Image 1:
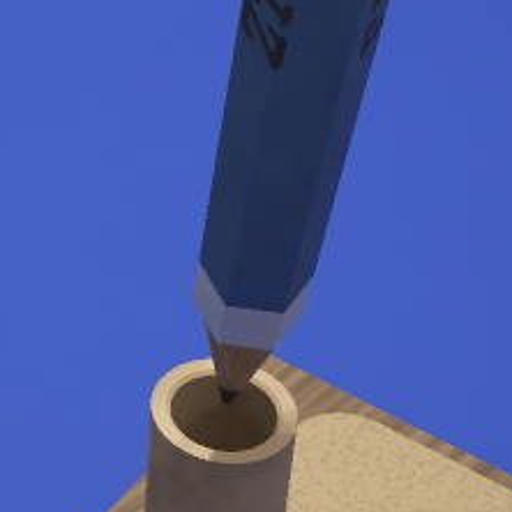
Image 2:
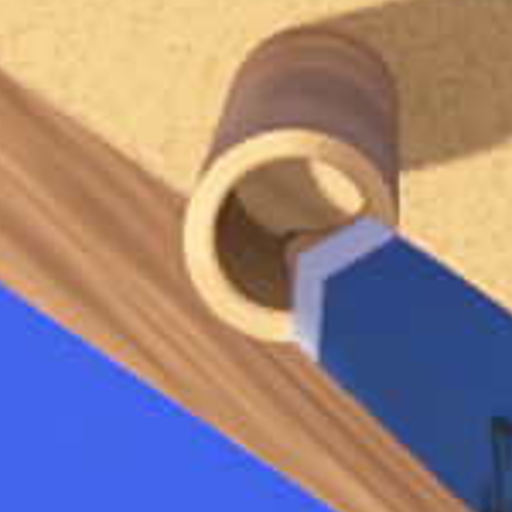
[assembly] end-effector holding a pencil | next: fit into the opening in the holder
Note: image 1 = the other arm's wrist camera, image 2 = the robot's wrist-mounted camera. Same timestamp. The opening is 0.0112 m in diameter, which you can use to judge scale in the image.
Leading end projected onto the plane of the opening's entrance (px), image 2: (292, 232)
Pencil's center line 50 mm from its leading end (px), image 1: (297, 80)

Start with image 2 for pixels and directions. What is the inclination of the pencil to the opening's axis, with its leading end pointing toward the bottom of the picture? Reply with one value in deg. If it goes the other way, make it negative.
+1.1
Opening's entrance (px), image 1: (223, 408)

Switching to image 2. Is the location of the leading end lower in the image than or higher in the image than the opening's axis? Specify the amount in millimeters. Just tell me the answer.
Higher, 0.2 mm
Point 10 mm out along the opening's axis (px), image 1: (230, 335)
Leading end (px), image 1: (227, 399)
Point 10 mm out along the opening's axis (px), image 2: (285, 273)
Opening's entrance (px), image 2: (291, 236)
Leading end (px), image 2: (291, 237)

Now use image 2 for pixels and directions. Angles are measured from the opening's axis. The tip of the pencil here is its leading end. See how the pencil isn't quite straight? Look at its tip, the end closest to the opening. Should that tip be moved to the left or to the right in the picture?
Right

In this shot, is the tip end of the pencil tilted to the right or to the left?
It's tilted to the left.
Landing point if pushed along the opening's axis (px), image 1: (226, 409)
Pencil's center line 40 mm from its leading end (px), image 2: (471, 386)
